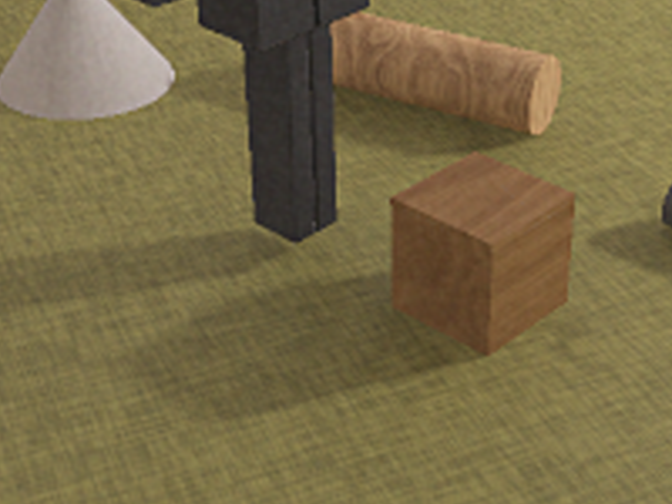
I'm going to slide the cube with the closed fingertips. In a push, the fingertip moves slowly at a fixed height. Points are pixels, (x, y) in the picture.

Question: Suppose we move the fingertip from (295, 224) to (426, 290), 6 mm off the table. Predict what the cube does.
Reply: It slides, and turns counterclockwise by about 15° (seen from above).

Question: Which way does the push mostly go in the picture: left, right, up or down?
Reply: right
